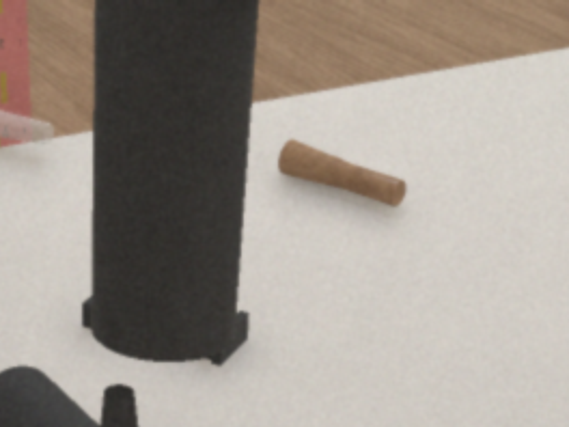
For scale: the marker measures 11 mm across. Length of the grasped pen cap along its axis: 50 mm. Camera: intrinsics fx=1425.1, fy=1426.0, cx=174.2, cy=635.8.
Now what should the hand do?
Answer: Swing the grasped pen cap's tail end 5 deg to the near side, pivoting on its bottom. Shift the grasped pen cap 4.6 mm left and 4.9 mm to the near side. Then guide it straight on.
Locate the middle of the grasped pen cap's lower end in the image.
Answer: (163, 333)
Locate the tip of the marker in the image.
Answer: (119, 391)
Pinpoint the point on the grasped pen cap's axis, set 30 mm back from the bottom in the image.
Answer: (175, 31)
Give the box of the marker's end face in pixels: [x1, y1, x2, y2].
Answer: [103, 384, 134, 399]
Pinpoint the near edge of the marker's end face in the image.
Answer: (118, 399)
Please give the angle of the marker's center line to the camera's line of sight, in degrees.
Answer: 60 deg
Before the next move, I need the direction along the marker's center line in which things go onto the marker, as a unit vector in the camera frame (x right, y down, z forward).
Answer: [-0.02, 0.77, 0.64]
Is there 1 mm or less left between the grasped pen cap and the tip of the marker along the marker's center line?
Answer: No
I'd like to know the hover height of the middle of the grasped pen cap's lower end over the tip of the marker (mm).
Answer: 4.2 mm
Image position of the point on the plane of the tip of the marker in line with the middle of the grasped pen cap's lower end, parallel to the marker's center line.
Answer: (162, 369)
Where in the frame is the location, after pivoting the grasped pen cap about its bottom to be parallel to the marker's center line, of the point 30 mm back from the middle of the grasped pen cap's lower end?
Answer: (168, 38)
